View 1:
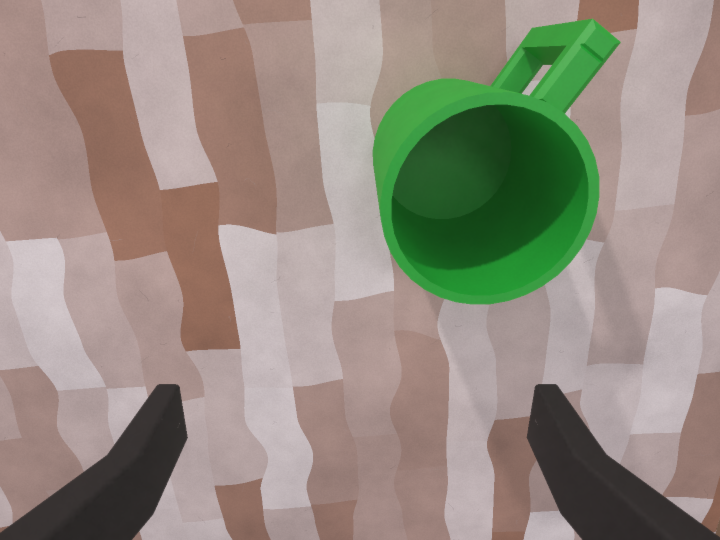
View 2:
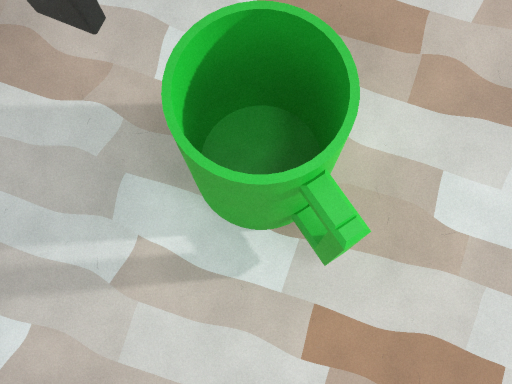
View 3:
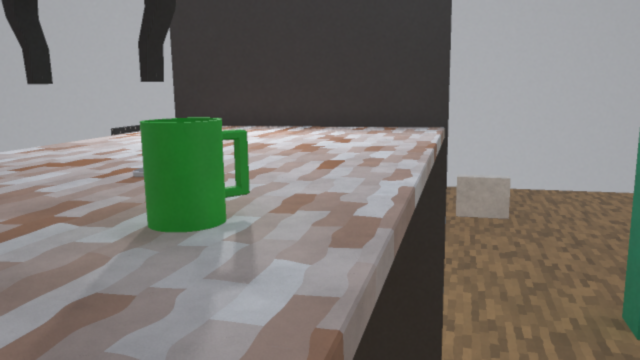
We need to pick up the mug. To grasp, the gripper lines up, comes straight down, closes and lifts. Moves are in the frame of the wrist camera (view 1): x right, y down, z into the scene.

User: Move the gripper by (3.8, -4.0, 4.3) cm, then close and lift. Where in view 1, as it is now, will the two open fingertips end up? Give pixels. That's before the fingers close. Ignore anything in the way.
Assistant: (319, 279) and (592, 280)

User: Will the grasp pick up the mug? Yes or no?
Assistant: No

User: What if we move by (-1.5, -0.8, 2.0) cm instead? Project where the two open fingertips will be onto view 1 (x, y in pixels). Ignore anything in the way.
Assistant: (160, 373) and (468, 373)

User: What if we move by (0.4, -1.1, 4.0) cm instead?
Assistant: (229, 354) and (505, 354)
